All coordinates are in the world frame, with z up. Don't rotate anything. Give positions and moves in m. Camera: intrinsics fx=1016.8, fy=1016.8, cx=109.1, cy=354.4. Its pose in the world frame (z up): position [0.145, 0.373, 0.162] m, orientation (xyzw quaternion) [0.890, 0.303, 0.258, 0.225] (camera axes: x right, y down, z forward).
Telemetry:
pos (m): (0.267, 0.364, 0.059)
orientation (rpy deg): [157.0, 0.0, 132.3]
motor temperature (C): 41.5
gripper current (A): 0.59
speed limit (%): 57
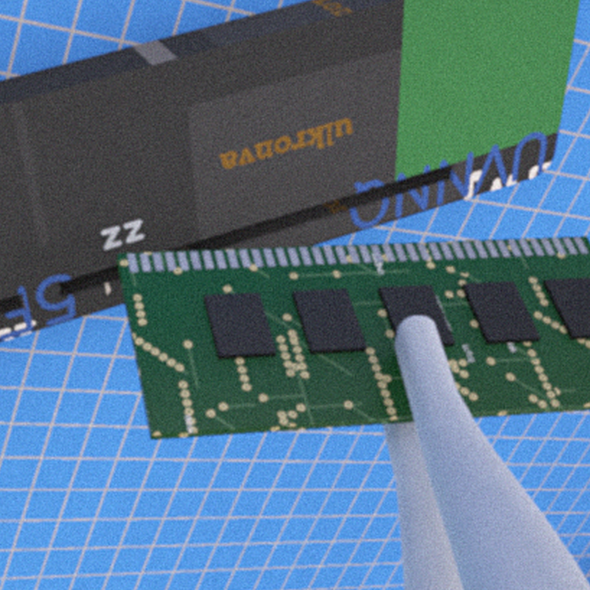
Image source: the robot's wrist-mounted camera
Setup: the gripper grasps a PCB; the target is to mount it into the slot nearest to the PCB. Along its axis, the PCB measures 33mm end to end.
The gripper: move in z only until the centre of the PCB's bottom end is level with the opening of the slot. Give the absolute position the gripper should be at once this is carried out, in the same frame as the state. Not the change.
(0.267, 0.364, 0.030)
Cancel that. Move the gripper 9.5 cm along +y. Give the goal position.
(0.267, 0.459, 0.059)
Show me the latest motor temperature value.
41.5 C
